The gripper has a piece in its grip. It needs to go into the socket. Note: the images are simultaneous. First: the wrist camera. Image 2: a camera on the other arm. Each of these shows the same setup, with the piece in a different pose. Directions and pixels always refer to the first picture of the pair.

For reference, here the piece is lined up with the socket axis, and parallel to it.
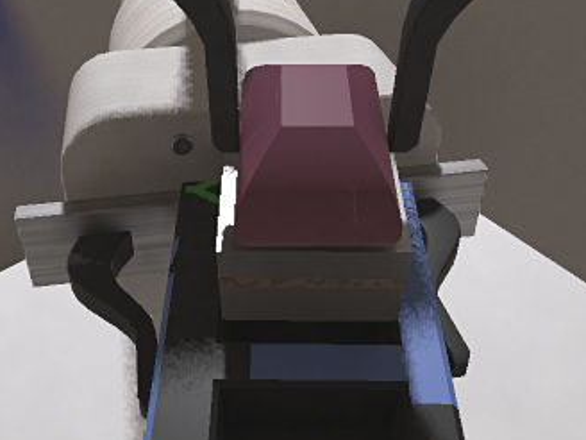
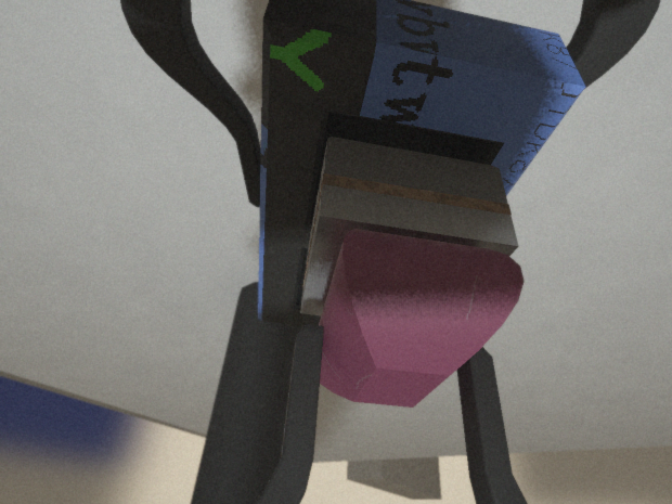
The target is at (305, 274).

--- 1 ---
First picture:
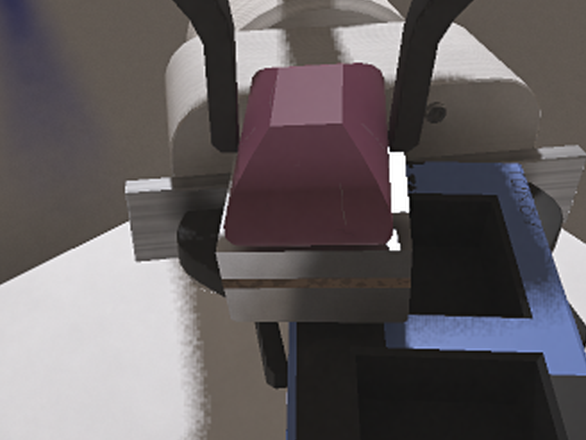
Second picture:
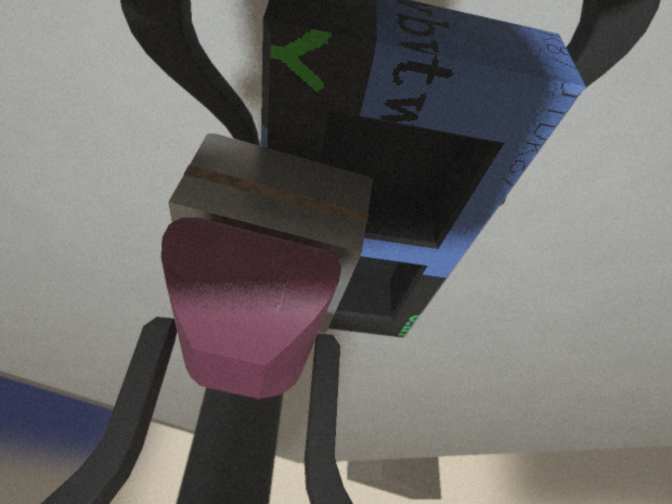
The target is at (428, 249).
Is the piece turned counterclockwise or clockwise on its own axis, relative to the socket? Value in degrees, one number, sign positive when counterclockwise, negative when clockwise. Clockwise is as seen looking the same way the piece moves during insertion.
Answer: -3
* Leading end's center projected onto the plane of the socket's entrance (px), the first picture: (320, 271)

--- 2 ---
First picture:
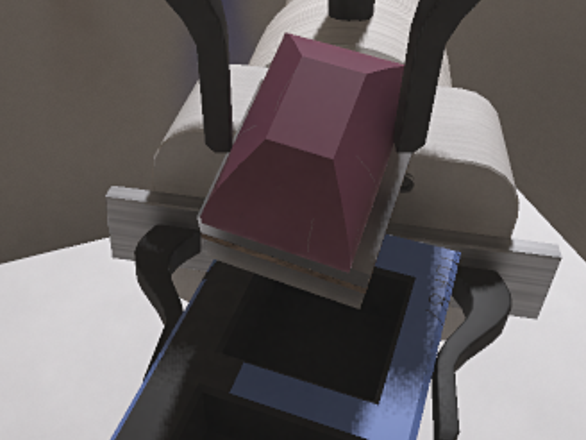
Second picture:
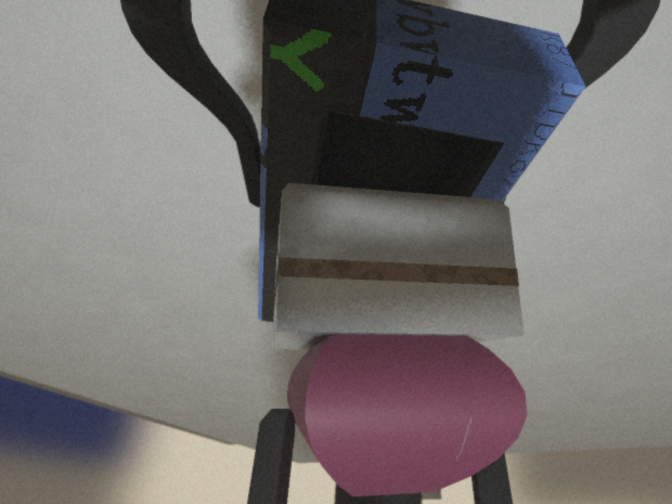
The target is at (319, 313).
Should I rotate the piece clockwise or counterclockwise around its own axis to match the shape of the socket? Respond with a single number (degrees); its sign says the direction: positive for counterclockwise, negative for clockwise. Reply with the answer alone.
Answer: 0
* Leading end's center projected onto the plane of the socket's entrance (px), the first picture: (305, 276)

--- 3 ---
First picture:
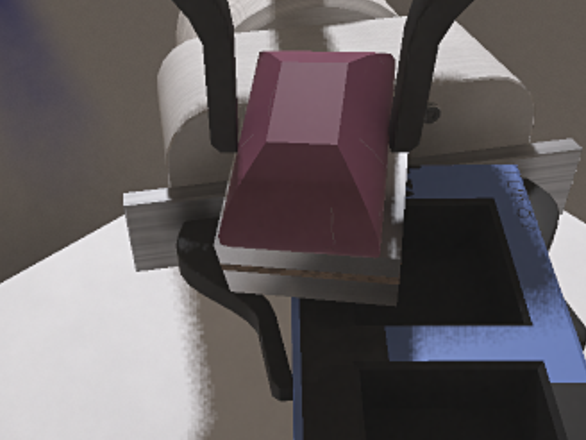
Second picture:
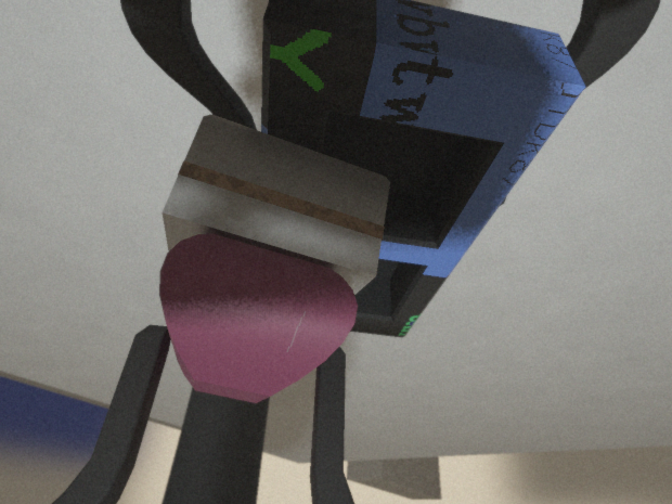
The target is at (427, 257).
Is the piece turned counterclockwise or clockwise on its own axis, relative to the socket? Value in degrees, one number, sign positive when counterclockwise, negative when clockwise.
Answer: -9
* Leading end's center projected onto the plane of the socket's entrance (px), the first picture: (320, 253)

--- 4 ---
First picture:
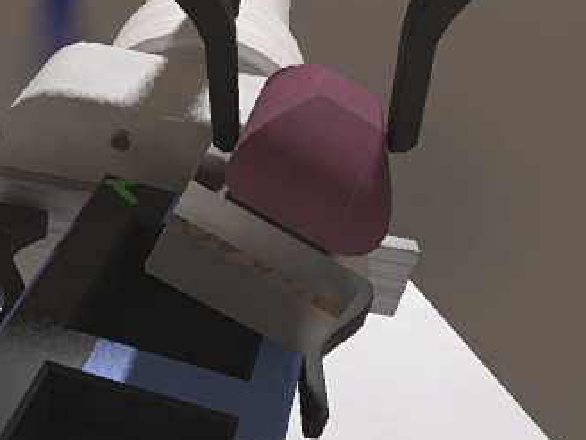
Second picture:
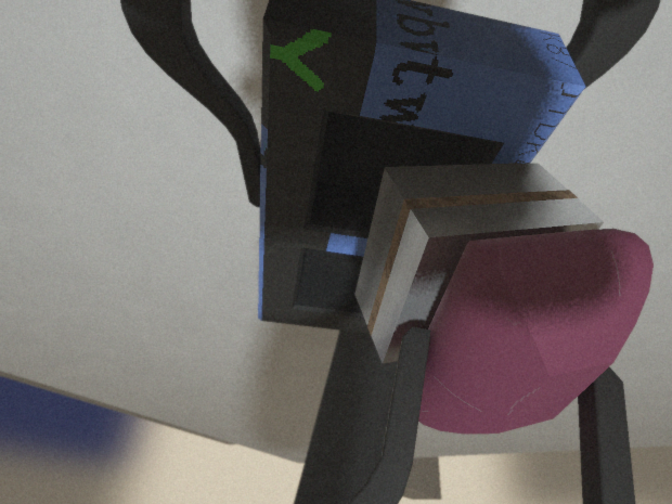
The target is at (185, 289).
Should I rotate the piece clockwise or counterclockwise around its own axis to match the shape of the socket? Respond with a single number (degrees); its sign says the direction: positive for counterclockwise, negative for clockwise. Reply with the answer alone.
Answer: -1
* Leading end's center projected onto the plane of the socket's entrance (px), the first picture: (231, 301)
